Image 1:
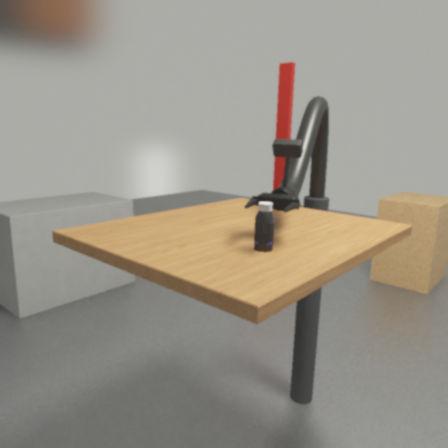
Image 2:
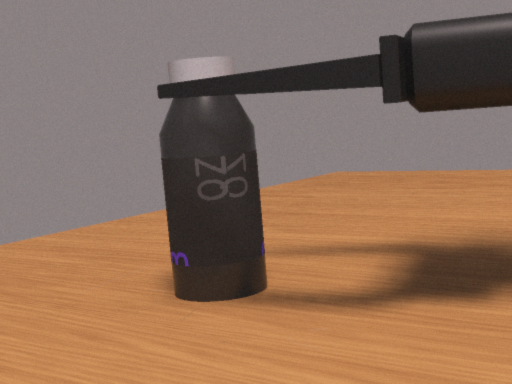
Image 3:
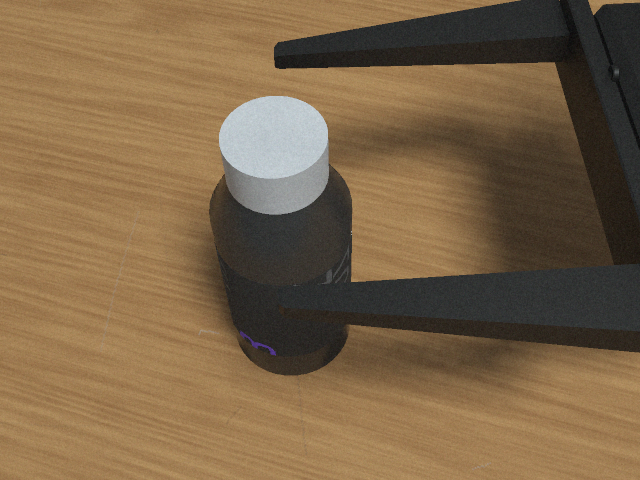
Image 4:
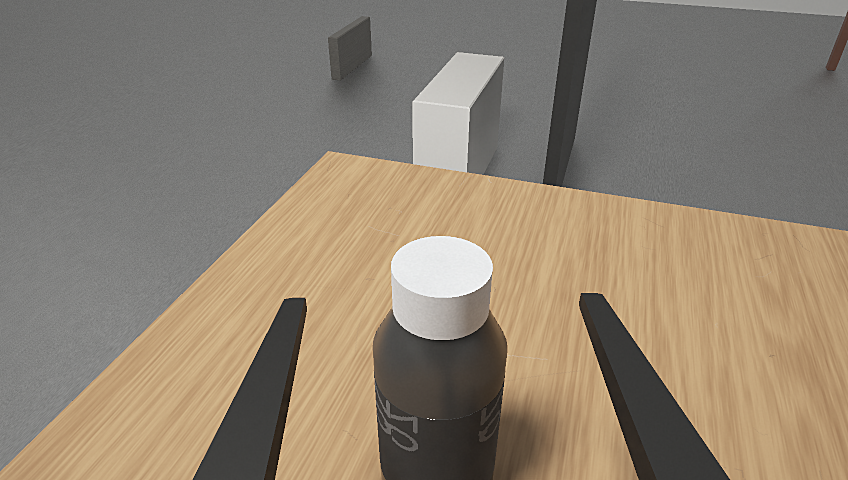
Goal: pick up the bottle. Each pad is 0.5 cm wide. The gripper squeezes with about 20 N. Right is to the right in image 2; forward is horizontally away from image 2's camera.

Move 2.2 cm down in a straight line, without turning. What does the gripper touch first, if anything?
Nothing
